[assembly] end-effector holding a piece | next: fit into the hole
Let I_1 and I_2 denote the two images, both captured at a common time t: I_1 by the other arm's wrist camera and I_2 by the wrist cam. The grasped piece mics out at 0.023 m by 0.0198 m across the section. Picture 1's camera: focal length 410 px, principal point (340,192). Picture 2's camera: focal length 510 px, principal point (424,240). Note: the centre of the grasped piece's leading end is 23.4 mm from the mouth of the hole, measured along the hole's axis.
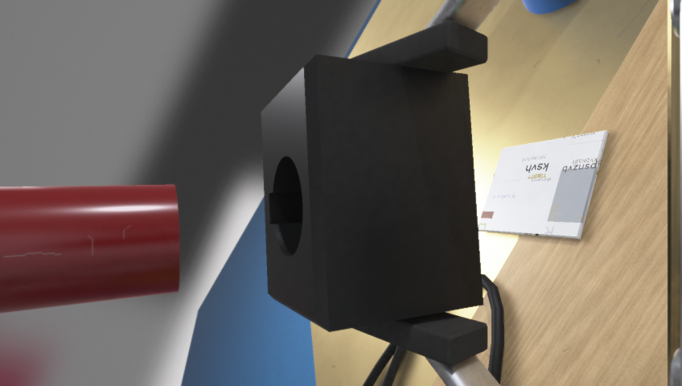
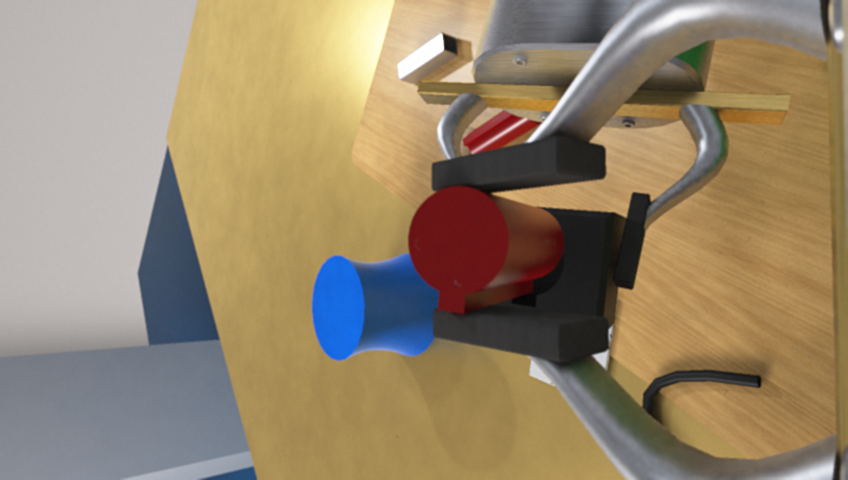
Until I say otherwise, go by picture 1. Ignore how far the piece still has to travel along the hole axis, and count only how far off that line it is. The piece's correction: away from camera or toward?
Away from the camera.
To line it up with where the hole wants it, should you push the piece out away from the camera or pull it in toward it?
Push out
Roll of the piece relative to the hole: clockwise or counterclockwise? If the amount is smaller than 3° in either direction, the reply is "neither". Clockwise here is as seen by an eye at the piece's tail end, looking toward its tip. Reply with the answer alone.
neither
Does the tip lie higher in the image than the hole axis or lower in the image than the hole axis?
lower
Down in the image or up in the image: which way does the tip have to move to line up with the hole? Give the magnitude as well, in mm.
up, 5.3 mm
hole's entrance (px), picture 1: (286,206)
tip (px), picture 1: (175,237)
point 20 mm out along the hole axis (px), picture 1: (191,209)
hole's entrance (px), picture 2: (527,260)
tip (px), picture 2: (526,242)
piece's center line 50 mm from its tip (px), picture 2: (456,240)
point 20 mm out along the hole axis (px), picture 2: (509,262)
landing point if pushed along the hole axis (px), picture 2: (546,242)
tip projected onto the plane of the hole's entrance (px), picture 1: (295,230)
